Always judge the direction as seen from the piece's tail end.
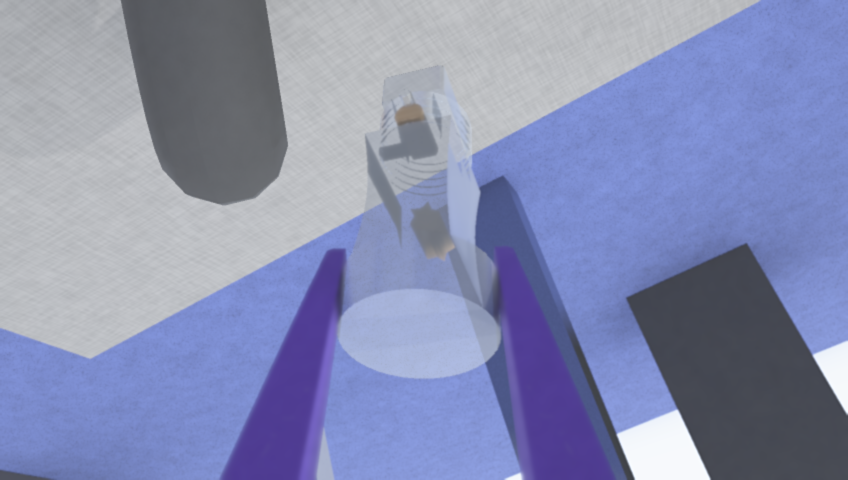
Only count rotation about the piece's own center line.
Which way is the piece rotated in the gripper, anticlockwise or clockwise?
Anticlockwise
